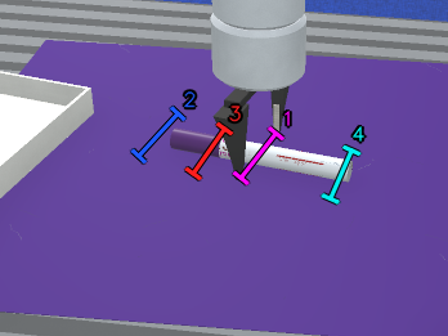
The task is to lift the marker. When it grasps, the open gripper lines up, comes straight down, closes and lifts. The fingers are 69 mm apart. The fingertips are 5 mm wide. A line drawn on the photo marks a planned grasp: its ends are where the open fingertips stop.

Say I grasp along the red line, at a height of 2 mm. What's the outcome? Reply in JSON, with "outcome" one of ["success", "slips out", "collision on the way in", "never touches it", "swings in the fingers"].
{"outcome": "success"}
